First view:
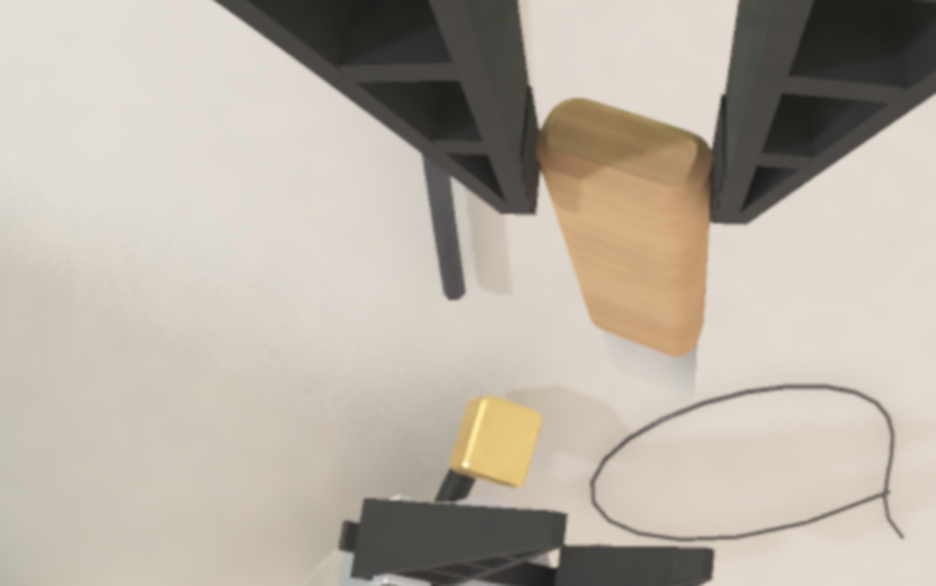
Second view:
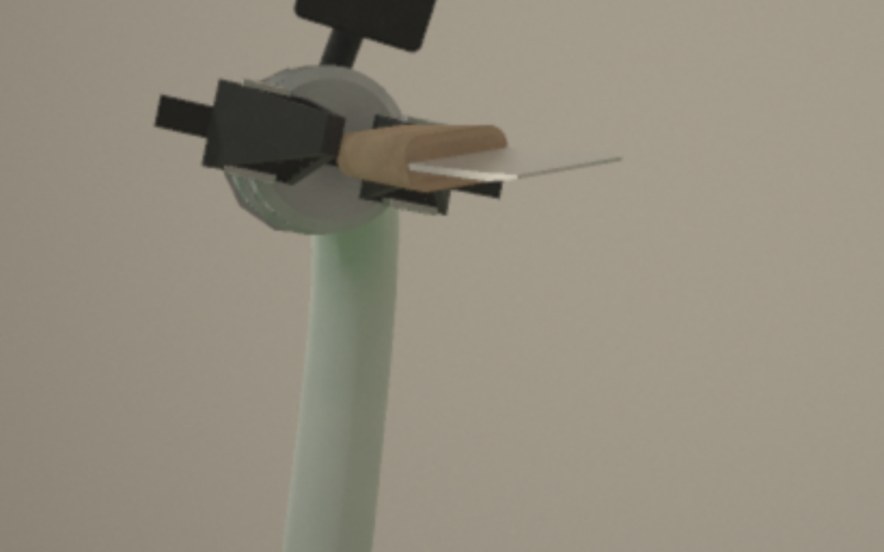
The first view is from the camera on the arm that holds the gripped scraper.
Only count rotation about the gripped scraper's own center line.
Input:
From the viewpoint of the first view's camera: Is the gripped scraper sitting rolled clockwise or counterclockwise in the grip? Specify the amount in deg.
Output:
20° clockwise
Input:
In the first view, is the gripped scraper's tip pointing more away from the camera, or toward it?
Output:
away
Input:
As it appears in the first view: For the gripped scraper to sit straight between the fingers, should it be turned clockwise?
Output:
no
